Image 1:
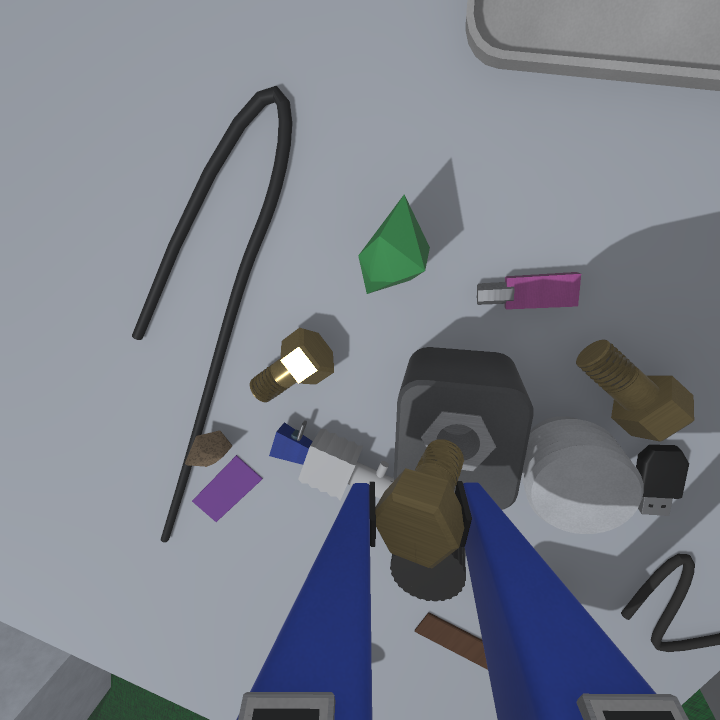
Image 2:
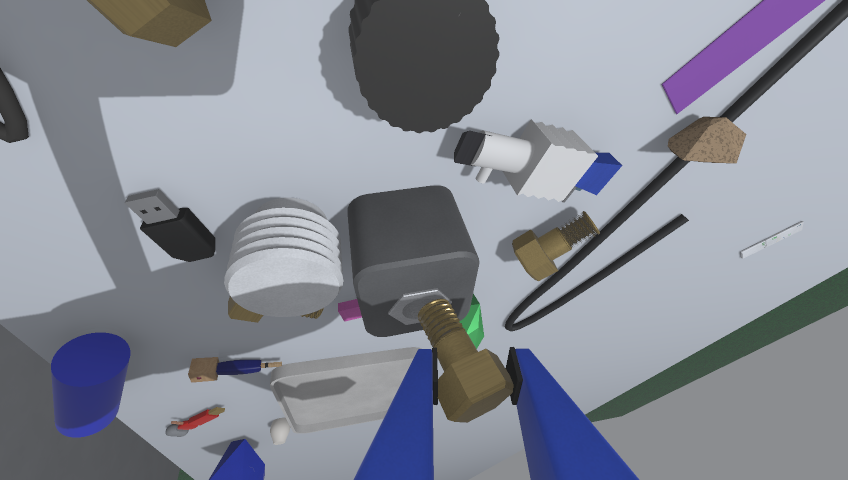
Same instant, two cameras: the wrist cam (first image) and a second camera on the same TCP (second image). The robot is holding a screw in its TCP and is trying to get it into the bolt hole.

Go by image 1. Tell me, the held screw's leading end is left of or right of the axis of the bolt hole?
Left
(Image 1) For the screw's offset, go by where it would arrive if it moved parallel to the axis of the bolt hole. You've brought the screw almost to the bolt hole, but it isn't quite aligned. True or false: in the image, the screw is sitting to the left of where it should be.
True
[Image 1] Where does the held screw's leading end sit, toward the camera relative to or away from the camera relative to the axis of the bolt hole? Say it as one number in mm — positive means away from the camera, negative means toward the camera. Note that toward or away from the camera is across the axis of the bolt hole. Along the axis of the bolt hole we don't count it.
3.8
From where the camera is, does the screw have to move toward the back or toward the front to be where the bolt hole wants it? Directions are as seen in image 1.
front
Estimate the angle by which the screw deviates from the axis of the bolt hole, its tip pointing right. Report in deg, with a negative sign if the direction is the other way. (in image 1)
12
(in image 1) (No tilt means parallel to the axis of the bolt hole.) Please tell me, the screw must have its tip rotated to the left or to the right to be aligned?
To the left.
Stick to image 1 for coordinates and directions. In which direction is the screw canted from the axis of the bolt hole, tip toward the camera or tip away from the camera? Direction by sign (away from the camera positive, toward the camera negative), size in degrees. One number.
-1
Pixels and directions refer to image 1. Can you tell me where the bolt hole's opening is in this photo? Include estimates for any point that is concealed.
(457, 442)
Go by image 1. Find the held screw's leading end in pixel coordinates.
(444, 455)
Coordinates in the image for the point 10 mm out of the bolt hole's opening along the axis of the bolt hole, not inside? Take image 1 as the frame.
(458, 457)
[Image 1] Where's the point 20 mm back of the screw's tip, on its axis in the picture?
(431, 486)
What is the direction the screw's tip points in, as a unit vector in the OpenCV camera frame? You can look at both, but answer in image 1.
[0.43, -0.34, 0.84]
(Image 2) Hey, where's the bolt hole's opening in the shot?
(420, 309)
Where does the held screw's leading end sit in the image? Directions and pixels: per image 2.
(433, 309)
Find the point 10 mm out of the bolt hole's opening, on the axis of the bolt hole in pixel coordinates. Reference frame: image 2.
(425, 328)
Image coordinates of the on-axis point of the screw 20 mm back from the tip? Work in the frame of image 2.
(454, 348)
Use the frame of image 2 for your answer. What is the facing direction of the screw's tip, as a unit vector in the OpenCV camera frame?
[-0.41, -0.66, 0.63]
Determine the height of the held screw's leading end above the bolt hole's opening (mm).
3.7
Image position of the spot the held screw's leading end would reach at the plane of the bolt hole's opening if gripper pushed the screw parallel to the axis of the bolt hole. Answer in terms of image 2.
(431, 302)
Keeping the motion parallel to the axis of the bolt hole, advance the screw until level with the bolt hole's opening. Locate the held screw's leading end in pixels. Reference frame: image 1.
(444, 450)
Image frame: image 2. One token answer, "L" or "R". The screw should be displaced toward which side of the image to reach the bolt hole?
L
